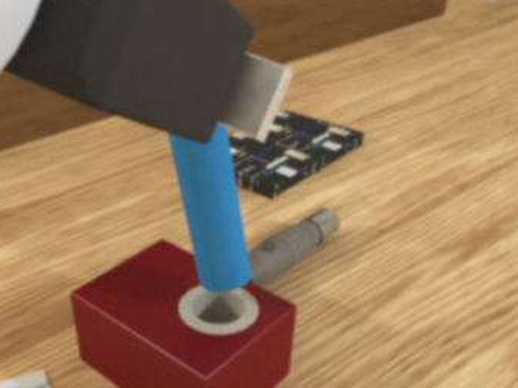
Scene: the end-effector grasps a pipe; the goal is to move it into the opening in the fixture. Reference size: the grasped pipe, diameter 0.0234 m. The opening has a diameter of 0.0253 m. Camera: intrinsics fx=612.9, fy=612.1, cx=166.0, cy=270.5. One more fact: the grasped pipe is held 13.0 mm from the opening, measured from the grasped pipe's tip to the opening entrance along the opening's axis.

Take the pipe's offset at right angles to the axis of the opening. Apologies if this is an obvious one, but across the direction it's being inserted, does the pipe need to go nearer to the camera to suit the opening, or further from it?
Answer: nearer

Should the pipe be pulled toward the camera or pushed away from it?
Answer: pulled

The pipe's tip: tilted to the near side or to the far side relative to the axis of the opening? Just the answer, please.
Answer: Near side

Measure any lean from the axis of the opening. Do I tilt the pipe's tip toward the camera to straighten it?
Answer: No.

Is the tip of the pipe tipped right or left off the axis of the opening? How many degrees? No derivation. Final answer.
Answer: Right, 11°

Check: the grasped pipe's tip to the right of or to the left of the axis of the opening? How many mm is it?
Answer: Right, 3 mm
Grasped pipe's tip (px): (225,278)
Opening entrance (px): (218,306)
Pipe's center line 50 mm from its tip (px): (205,176)
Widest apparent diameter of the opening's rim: 55 px
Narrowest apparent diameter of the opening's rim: 34 px
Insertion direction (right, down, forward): [0.03, 0.81, 0.58]
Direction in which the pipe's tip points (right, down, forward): [0.21, 0.85, 0.48]
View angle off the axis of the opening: 51°
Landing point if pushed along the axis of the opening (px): (224,300)
